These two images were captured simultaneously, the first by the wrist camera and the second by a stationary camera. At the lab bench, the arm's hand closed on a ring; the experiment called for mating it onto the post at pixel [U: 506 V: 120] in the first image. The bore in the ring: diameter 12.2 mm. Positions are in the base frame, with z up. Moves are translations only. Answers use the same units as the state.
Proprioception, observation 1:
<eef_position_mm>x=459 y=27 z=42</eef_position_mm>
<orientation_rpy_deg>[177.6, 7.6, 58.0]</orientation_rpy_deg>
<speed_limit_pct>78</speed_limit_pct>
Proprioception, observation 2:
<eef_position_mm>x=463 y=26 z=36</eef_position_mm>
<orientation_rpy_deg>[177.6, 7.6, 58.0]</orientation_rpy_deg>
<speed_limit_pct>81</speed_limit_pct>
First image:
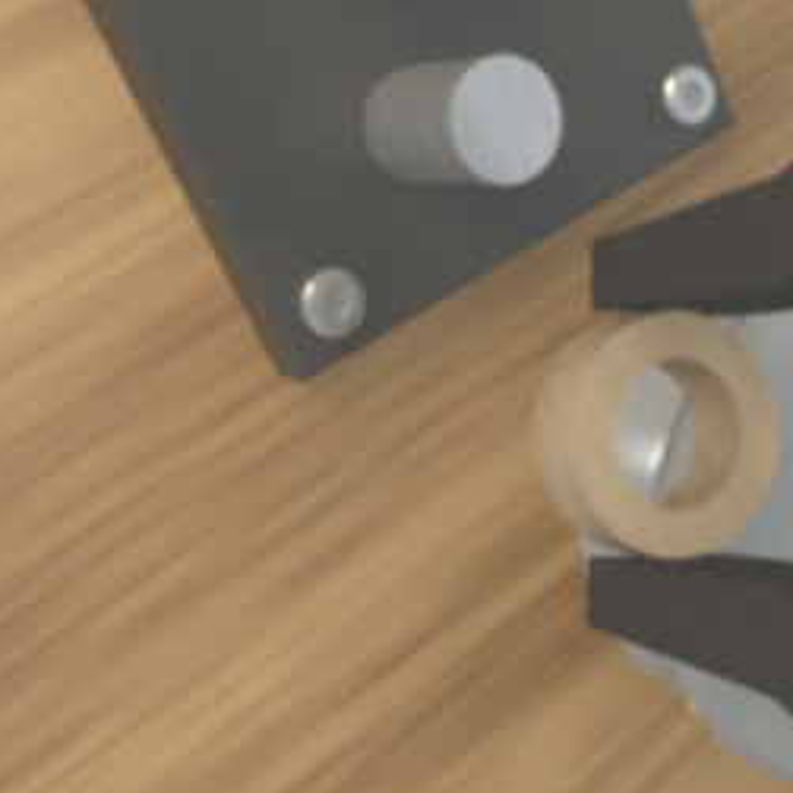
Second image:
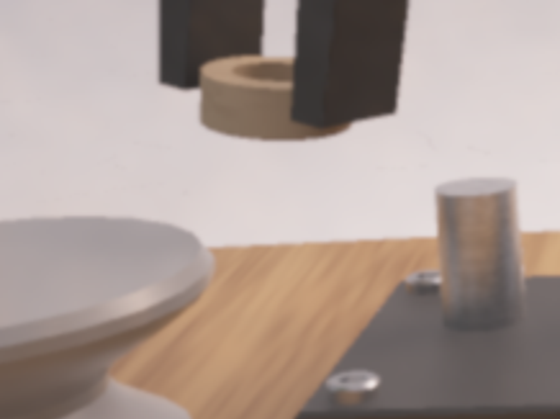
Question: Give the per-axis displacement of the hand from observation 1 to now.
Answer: x=4 y=-1 z=-6
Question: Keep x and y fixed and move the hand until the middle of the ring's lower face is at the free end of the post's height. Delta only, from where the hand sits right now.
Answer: x=0 y=0 z=-8
